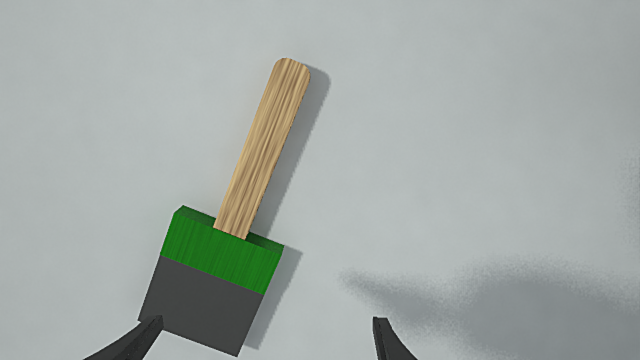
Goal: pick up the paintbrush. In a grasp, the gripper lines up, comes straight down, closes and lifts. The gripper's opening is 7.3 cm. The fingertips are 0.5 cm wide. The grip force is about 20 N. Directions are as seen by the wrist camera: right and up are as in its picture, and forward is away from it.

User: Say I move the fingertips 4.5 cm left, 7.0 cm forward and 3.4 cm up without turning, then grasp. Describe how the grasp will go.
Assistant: It's held firmly, and lifts cleanly.

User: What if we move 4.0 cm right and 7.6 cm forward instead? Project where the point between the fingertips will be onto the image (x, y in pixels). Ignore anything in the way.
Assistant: [359, 270]
